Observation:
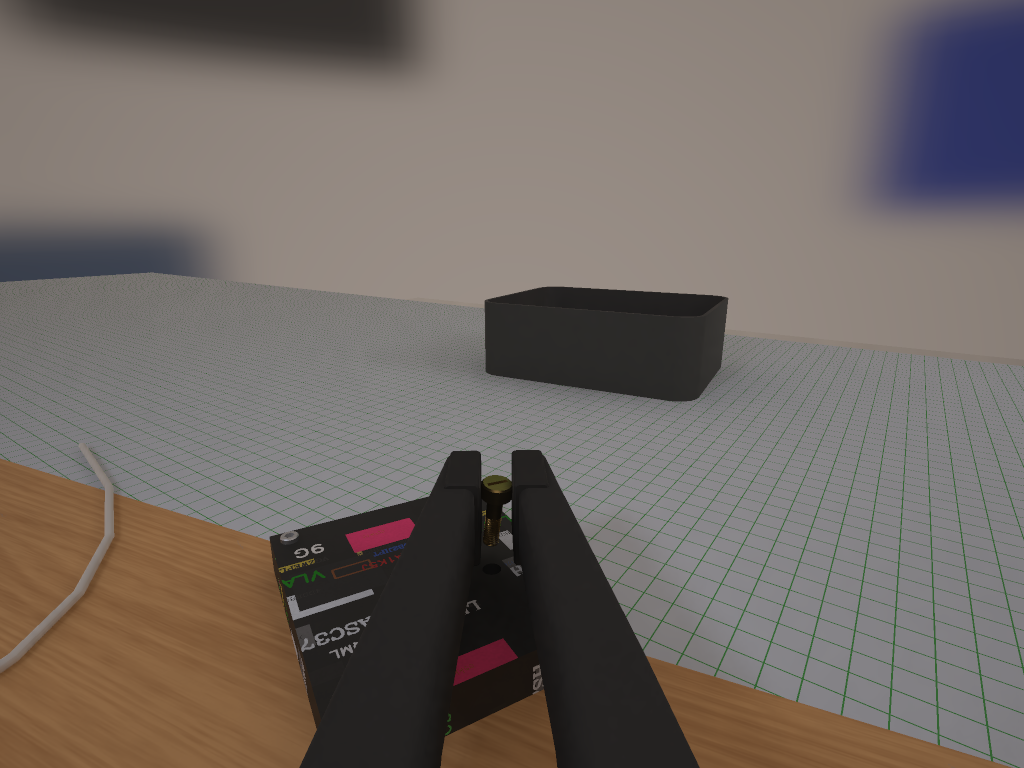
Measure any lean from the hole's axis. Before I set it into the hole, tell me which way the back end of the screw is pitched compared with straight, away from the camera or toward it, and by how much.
Toward the camera by 6°
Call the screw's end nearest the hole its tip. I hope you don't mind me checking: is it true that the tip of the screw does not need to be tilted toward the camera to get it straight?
No
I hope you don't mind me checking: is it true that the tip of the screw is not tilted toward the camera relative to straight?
Yes
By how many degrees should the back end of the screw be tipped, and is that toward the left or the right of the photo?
6°, toward the left.
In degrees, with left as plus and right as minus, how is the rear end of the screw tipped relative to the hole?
-6°
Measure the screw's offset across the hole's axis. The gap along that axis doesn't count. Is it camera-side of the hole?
No.
